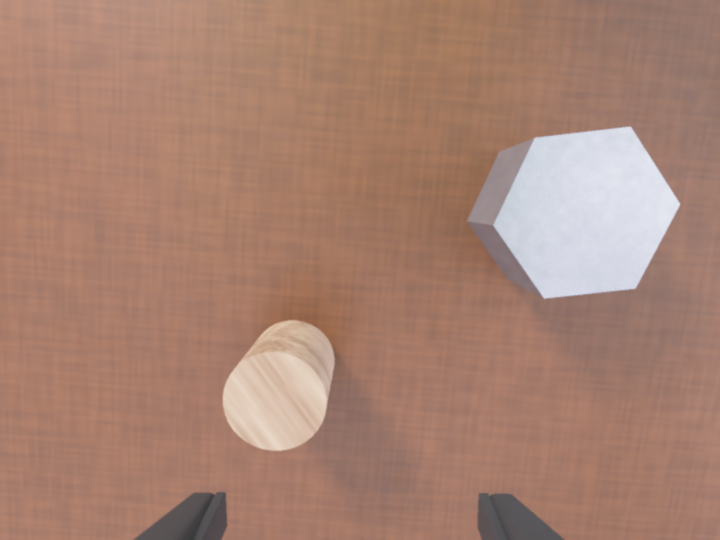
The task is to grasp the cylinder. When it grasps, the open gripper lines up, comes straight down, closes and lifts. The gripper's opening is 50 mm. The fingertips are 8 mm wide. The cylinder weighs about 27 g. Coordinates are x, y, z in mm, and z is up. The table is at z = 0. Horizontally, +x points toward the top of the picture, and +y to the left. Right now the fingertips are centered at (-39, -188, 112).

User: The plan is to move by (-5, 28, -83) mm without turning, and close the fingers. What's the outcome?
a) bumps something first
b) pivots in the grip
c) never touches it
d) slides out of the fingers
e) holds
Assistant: e

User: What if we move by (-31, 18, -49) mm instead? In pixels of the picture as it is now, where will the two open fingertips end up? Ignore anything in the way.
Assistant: (219, 495) and (377, 495)

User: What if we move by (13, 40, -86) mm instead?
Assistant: (188, 328) and (318, 328)
